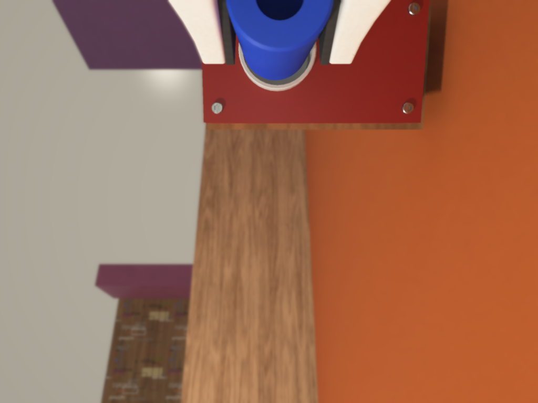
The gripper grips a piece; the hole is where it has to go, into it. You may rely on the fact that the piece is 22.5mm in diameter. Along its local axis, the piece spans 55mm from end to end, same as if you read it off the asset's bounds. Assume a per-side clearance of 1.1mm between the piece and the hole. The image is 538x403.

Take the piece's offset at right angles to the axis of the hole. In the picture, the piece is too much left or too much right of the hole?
Too much left
